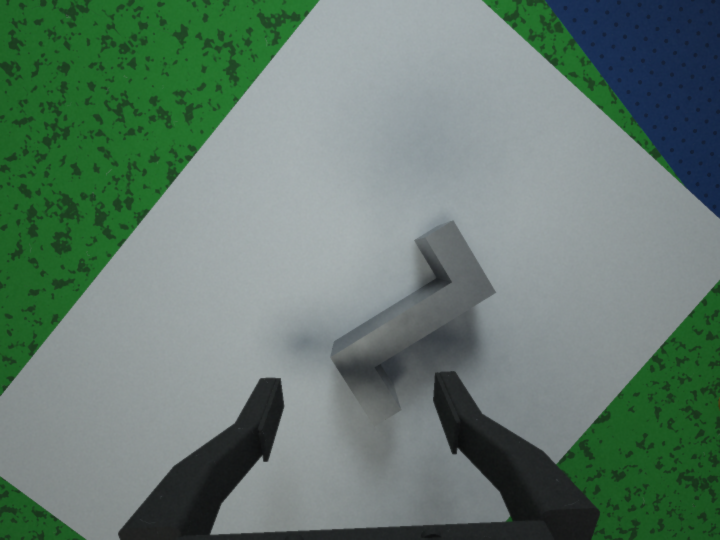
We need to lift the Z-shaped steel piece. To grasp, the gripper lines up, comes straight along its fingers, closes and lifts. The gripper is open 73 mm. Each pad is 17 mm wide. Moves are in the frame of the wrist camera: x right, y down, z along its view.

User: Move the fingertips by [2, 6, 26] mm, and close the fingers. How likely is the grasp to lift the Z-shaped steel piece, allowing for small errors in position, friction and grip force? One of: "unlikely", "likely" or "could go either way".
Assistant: likely

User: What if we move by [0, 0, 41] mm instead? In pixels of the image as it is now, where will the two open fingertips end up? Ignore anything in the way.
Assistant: [300, 364] and [416, 360]
